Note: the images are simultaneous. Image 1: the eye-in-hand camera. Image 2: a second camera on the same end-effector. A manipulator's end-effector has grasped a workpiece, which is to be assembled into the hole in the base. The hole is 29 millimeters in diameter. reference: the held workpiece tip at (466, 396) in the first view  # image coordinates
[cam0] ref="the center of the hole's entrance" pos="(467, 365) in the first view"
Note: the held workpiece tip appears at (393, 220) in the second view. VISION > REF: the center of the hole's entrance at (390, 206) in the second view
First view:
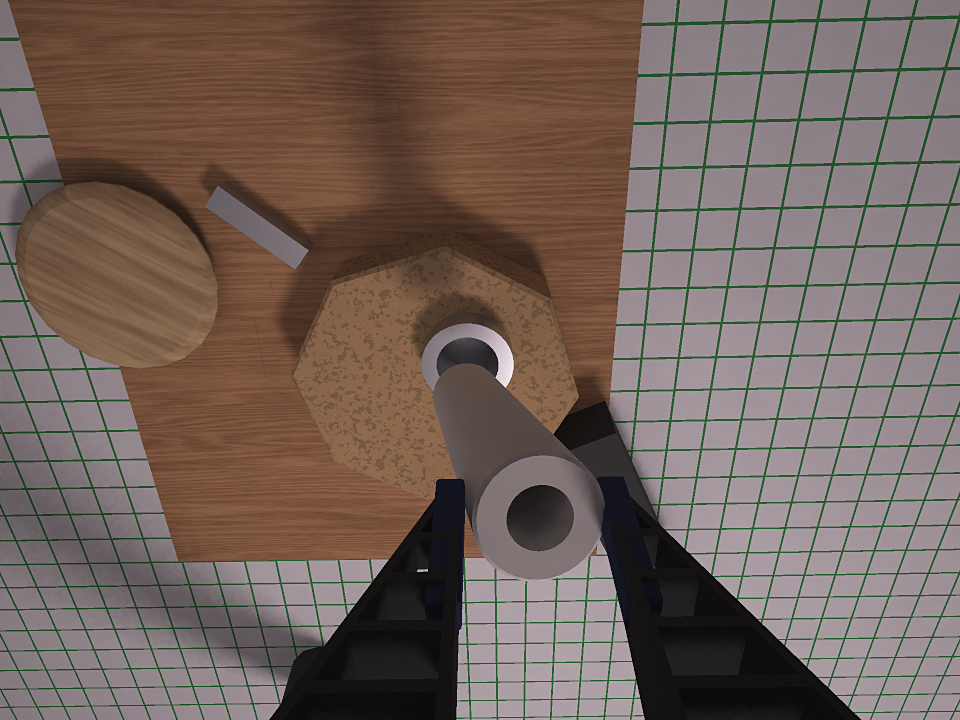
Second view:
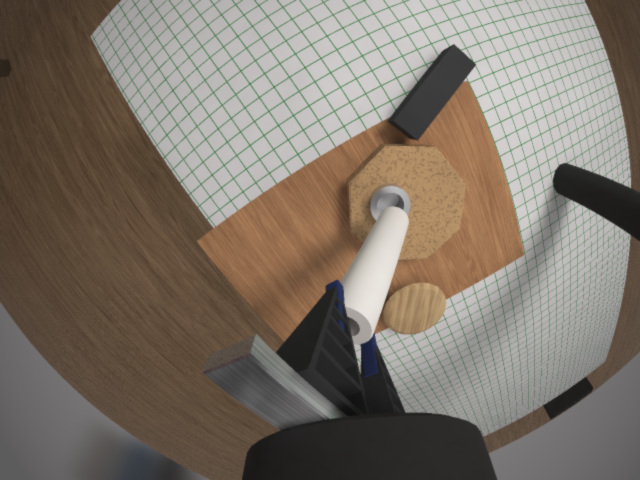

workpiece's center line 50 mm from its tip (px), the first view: (482, 423)
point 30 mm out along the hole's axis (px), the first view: (466, 398)
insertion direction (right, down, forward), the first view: [0.00, -0.46, 0.89]
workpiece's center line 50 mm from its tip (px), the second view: (383, 245)
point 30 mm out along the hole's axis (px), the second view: (397, 215)
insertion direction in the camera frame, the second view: [0.00, -0.46, 0.89]
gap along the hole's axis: 37.9 mm
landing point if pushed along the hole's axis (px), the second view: (386, 208)
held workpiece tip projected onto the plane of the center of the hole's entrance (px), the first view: (468, 355)

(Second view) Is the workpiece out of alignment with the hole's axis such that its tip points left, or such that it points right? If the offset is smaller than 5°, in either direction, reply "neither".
right

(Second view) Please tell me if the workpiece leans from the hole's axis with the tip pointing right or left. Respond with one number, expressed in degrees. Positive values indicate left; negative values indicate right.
-21

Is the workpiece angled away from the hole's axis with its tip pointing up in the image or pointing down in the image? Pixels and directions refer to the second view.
up

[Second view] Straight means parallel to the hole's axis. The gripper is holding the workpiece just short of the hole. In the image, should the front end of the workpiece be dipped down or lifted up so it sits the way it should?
down

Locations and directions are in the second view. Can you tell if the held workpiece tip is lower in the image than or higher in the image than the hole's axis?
lower

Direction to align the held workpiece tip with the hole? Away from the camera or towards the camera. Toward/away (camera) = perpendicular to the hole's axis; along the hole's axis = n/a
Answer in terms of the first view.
away

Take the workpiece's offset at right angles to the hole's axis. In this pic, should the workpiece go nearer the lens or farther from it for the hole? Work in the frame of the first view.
Farther

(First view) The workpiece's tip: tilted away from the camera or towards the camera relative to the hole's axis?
away

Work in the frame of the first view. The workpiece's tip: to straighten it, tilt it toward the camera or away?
Toward, by 20°.
